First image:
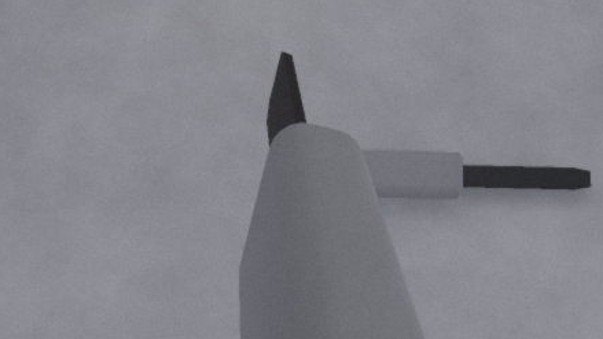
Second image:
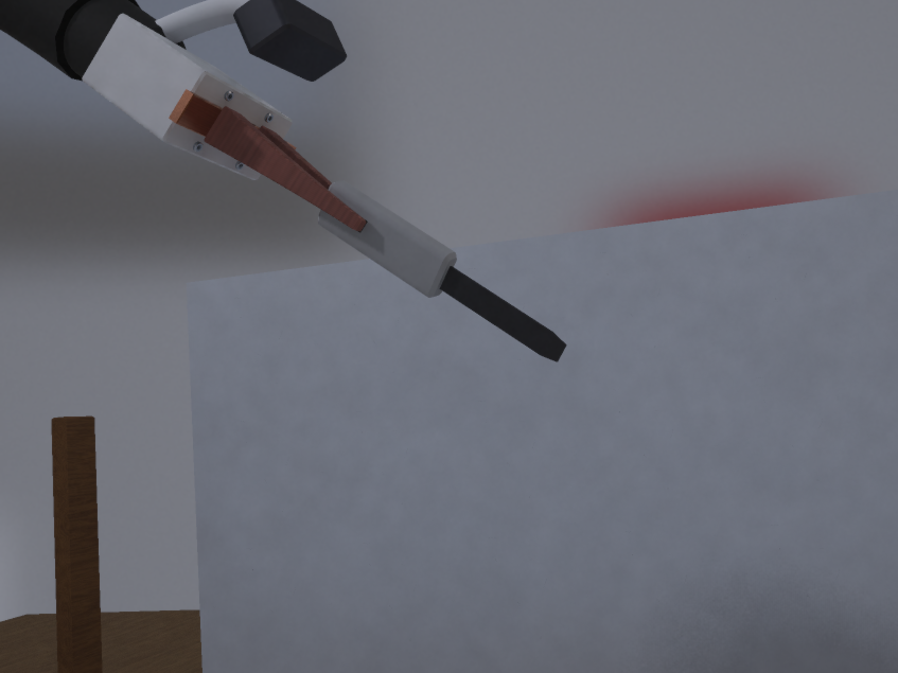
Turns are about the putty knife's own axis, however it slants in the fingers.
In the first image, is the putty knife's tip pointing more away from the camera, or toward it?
away

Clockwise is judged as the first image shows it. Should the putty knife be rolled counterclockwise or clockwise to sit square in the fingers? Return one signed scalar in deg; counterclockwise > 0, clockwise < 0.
19

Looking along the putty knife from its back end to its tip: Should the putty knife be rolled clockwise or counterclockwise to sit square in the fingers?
counterclockwise
